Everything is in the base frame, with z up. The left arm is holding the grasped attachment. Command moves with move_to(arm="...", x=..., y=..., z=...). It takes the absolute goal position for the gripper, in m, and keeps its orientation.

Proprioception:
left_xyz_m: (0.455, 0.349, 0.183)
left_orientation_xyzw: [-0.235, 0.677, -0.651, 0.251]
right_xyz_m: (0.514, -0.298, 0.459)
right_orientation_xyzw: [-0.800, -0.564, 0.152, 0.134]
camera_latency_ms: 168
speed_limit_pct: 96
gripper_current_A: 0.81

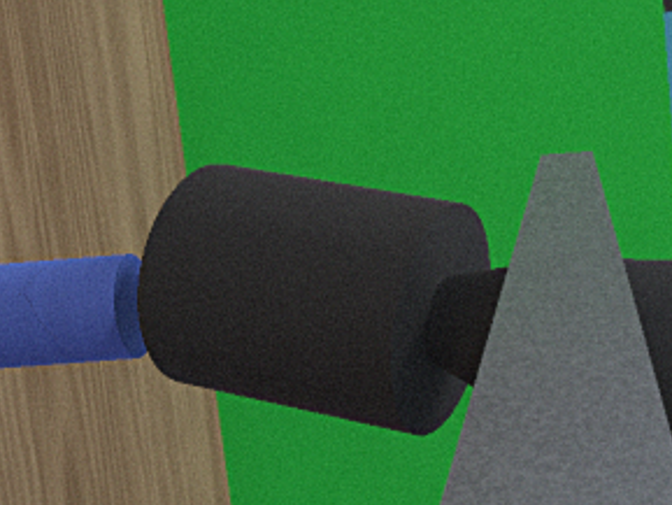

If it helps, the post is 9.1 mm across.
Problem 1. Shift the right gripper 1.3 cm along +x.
move_to(arm="right", x=0.527, y=-0.298, z=0.459)
